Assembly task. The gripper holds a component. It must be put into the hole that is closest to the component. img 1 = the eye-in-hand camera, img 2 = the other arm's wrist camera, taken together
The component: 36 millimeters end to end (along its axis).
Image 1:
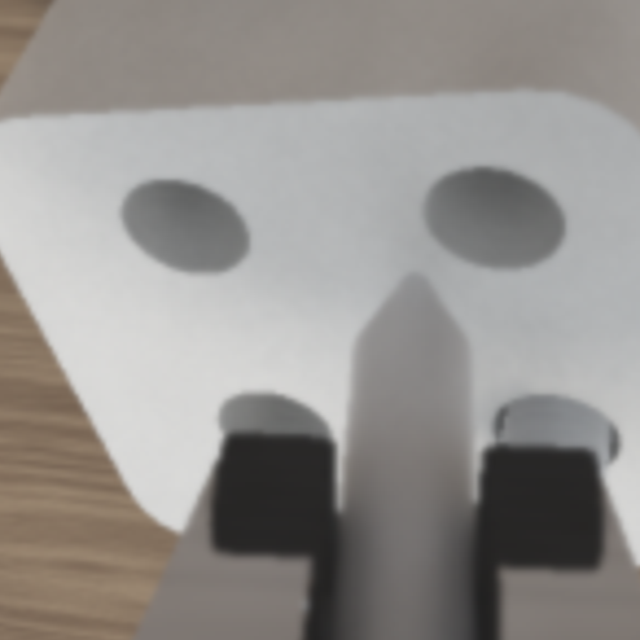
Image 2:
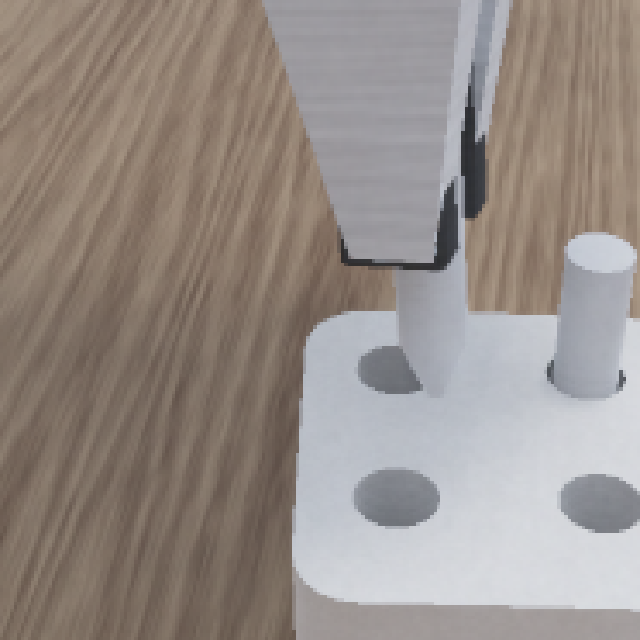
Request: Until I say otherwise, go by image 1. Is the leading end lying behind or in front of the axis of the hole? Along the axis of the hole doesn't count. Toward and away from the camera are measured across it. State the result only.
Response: behind

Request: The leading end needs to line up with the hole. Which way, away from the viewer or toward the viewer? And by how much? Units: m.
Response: toward, 0.0073 m

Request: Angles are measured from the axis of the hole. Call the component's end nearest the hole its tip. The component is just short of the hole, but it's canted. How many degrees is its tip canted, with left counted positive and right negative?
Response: +8.7°

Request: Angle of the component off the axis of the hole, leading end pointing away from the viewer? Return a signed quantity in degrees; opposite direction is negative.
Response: 8.3

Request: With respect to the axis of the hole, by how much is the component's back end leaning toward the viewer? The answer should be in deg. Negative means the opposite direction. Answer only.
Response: 8.3
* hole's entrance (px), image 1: (493, 219)
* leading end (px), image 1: (414, 283)
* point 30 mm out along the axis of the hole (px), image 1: (414, 578)
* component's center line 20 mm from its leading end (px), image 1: (407, 488)
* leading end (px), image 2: (435, 394)
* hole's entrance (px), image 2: (396, 369)
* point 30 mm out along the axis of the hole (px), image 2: (401, 177)
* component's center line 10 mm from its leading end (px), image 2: (432, 324)
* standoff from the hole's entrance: 0.0015 m
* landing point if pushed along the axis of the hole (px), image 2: (435, 403)
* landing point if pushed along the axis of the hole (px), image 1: (418, 268)
